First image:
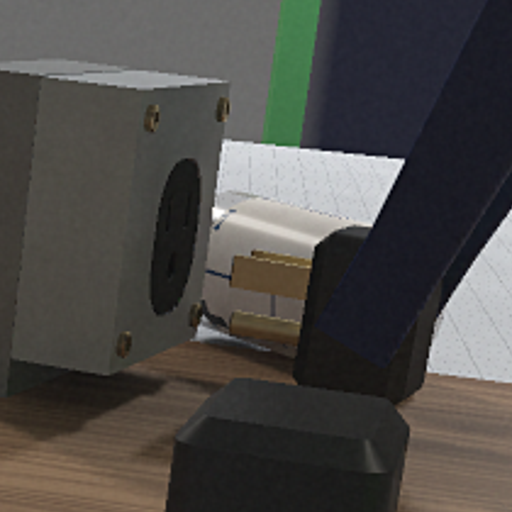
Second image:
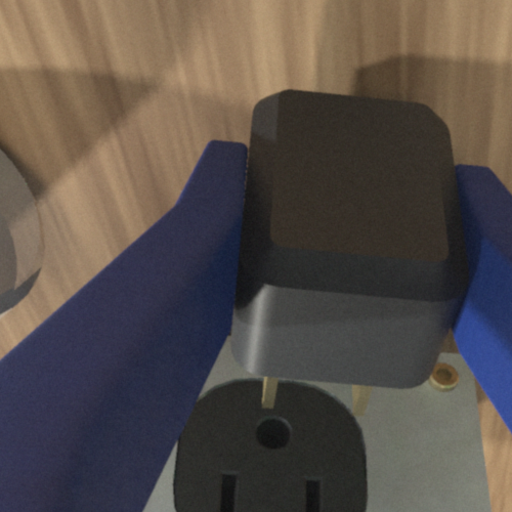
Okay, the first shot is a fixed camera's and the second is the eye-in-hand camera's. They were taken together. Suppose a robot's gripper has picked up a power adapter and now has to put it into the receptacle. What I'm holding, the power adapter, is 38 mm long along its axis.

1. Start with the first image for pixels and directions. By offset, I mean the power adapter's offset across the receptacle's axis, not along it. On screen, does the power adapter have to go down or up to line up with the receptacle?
Up

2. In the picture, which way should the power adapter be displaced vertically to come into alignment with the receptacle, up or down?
Up

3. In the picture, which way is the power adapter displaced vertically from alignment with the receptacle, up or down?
Down

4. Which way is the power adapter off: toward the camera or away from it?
Toward the camera, 3 mm.
